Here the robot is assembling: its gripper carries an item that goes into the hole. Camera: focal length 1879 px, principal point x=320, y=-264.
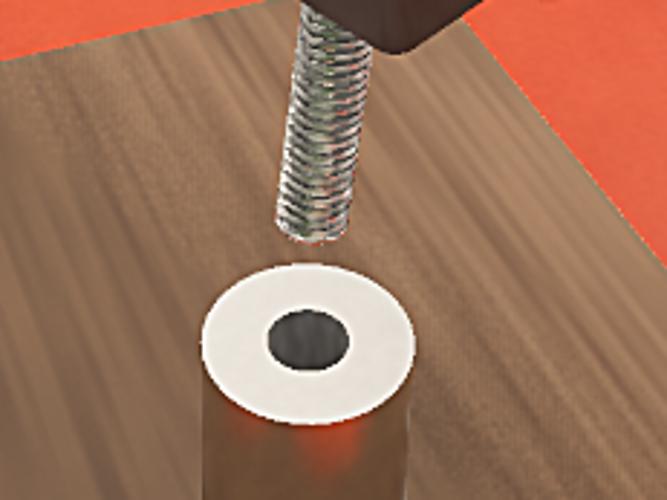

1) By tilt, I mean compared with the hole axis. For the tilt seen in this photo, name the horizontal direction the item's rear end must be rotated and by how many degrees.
Left, 5°

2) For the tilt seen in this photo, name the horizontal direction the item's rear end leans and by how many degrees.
Right, 5°

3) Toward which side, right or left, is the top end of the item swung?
right

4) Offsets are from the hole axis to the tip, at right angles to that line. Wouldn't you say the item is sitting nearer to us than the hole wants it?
Yes

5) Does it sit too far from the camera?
No.

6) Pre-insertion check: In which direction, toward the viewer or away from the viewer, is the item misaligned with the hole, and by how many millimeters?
Toward the viewer, 2 mm

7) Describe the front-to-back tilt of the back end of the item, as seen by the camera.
Leaning away from the camera
